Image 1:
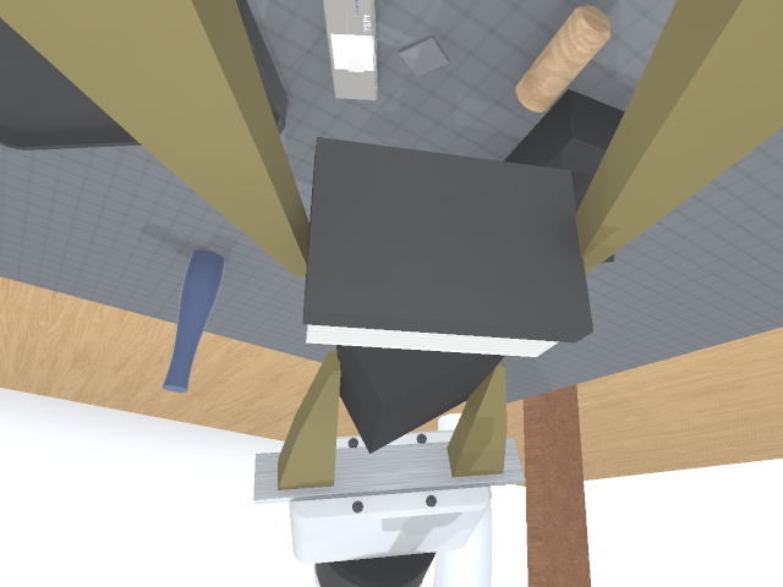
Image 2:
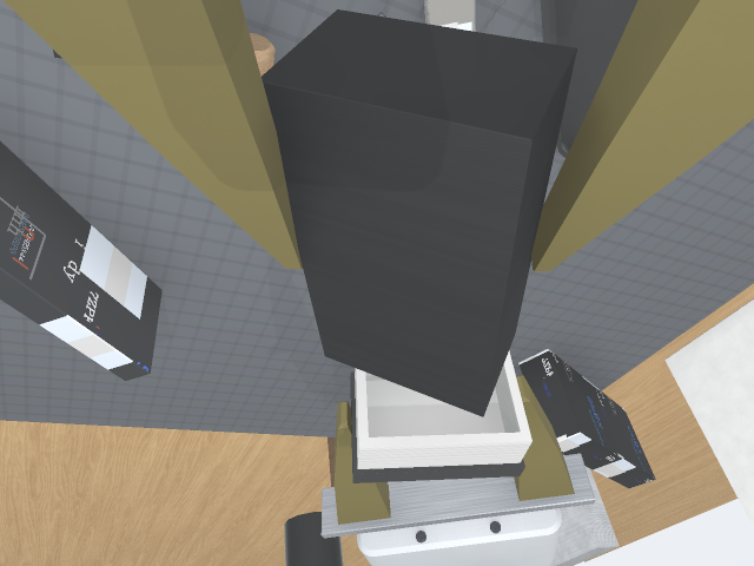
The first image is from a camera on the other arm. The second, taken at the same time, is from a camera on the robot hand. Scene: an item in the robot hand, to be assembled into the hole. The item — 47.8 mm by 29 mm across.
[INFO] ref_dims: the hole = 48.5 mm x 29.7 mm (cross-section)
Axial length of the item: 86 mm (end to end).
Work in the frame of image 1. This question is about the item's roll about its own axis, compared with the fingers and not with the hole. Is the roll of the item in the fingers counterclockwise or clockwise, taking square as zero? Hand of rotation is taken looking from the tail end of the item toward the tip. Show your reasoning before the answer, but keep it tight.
Across its tip, its midline runs from x=407, y=284 to x=457, y=367
Square in the fingers, that would run from x=427, y=279 to x=437, y=373
So it's rolled about 24° clockwise
So: Clockwise

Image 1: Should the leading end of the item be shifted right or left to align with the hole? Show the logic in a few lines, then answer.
Tip at x=432, y=324, hole at x=424, y=279
Gap along the axis ≈ 29.0 mm
Pushed straight in, it lands at x=462, y=285
Its miss has a component of 37.6 px right
Scale that way ≈ 3.96 px/mm
Offset = 37.6 / 3.96 = 9.5 mm
So: Left

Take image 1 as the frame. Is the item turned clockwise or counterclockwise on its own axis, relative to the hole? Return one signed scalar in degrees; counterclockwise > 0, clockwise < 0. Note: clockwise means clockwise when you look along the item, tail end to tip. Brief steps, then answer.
Across its tip, its midline runs from x=407, y=284 to x=457, y=367
Matched to the hole, that would run from x=430, y=279 to x=433, y=373
So it's rolled about 29° clockwise
So: -29

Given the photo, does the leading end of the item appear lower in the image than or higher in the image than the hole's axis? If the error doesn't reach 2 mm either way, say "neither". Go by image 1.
neither

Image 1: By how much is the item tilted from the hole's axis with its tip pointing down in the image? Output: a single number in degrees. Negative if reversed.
-1

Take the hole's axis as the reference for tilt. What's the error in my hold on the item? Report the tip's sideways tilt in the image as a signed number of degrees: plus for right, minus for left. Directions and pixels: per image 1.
-7°
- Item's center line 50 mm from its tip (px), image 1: x=412, y=372
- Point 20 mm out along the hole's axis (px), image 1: x=406, y=308
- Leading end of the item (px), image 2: x=420, y=345
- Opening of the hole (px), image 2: x=439, y=393
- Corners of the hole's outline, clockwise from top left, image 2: x=365, y=357, x=501, y=354, x=520, y=432, x=368, y=437
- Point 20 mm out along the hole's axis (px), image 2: x=448, y=359
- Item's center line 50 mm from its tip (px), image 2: x=419, y=219
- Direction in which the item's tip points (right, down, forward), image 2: [0.05, 0.65, 0.76]
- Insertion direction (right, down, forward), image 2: [-0.07, 0.67, 0.74]
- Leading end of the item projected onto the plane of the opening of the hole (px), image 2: x=411, y=396
